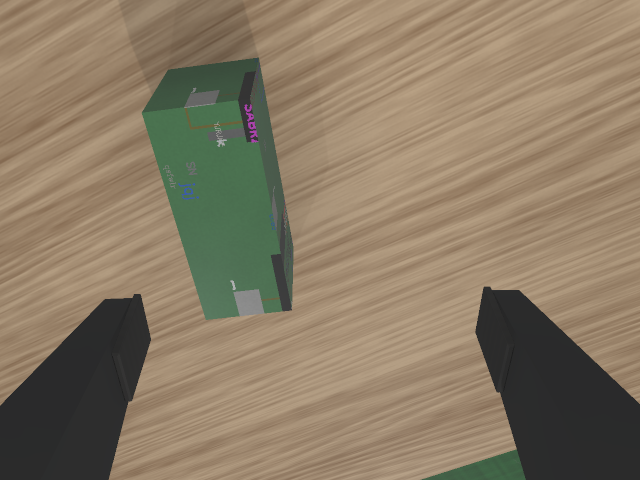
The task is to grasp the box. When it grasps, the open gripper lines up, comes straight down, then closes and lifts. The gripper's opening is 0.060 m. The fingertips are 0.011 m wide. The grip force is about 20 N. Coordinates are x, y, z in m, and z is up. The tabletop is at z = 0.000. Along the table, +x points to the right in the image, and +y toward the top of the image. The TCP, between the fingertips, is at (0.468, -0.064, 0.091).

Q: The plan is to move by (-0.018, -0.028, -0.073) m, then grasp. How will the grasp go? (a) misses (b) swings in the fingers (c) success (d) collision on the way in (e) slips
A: c

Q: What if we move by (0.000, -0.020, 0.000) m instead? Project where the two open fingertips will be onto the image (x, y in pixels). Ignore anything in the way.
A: (162, 391) and (464, 384)

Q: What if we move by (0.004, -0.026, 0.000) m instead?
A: (185, 413) and (477, 406)

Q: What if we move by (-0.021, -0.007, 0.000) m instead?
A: (42, 348) and (364, 341)
